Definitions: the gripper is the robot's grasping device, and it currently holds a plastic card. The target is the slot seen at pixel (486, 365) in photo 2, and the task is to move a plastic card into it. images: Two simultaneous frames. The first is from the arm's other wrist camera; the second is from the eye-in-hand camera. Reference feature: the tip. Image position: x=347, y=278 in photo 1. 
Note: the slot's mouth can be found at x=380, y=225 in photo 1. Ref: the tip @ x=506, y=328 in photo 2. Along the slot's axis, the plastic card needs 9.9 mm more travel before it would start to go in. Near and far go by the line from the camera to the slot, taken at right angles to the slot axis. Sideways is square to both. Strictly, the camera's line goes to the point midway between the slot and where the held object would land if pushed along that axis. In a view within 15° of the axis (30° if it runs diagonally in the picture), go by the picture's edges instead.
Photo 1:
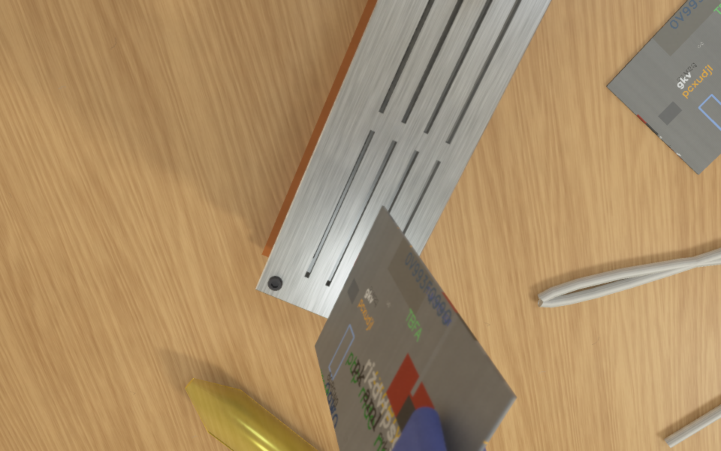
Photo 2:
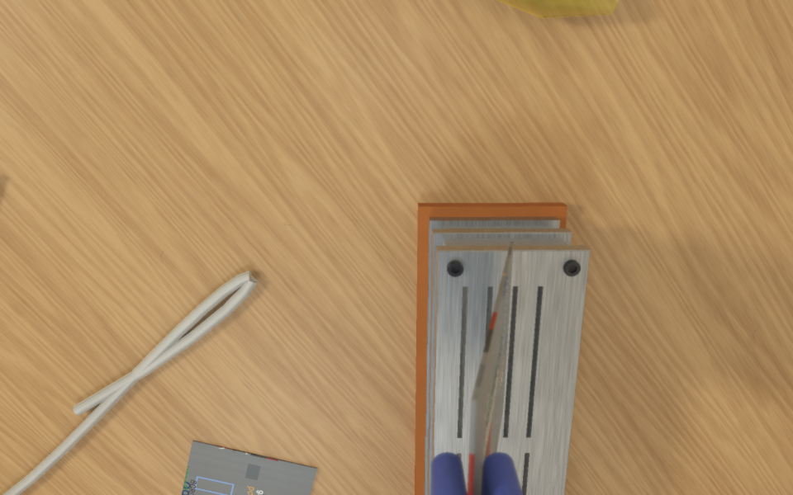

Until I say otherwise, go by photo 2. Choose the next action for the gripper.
Swing the plastic card's back end 14 deg right and 6 deg to the far side, pivoting on its tip. Move the plastic card 10 mm left and 15 mm to the far side. Then push it straight in.
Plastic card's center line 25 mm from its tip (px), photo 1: x=365, y=322
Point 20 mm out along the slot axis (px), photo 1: x=382, y=246
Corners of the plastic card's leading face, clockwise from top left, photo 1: x=380, y=209, x=382, y=210, x=318, y=342, x=315, y=342
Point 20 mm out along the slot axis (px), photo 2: x=497, y=399
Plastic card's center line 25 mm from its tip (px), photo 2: x=499, y=368
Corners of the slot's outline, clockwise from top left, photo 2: x=487, y=288, x=492, y=288, x=485, y=436, x=480, y=436
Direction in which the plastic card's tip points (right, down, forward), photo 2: [0.25, -0.29, 0.93]
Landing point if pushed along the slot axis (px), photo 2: x=500, y=314
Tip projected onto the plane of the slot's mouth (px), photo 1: x=348, y=267
